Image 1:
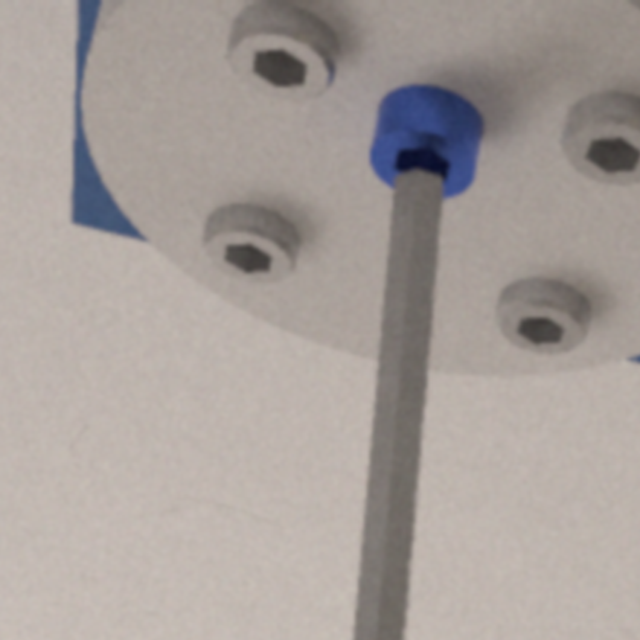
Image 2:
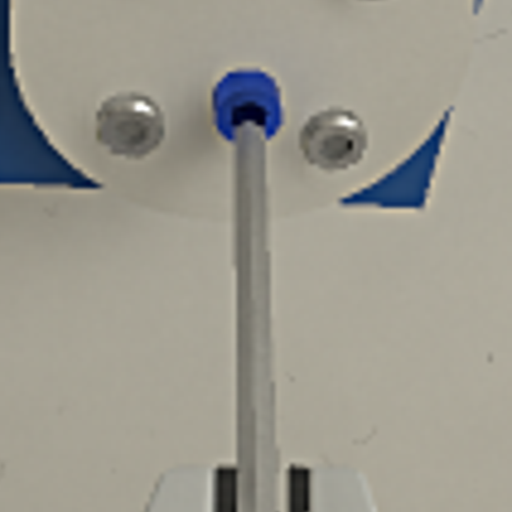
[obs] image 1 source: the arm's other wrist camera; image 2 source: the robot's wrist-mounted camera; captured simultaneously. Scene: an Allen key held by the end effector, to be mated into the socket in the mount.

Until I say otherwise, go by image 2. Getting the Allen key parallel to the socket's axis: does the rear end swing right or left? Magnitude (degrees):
4° right
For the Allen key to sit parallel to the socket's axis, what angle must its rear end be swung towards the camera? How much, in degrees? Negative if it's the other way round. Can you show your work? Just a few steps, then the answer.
If it were straight, the Allen key would be seen about 37° from end-on
It's seen about 30° from end-on
Its rear end leans 37 - 30 = 7° towards the camera, so its tip points away from the camera
=> -7
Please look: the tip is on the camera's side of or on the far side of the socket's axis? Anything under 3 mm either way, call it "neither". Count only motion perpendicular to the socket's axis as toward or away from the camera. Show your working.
Image 2: tip at x=249, y=134, socket at x=249, y=117
Image 1: tip at x=419, y=181, socket at x=422, y=165
Let g be the gap along the axis, d the offset away from image 2's camera, and s the offset to the right in image 2
s ≈ -0.2 mm
In image 2 it looks 1.6 mm out along the axis: 0.6 g + 0.8 d = 1.6
In image 1 it looks 0.9 mm out along the axis: 0.81 g - 0.58 d + 0.13 s = 0.9
Solving: g = 1.7 mm, d = 0.7 mm
=> neither
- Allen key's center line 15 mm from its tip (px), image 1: x=399, y=415
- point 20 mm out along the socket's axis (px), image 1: x=367, y=454
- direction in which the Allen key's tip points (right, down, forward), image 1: [0.07, -0.98, 0.20]
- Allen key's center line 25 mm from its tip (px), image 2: x=253, y=285
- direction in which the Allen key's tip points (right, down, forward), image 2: [-0.07, -0.63, 0.77]
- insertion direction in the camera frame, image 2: [-0.15, -0.72, 0.68]
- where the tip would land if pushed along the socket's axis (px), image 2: x=248, y=124
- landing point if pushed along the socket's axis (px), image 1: x=424, y=158
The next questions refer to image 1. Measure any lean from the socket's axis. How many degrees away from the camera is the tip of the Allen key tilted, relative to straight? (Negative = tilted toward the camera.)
-7°
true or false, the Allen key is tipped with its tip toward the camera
true
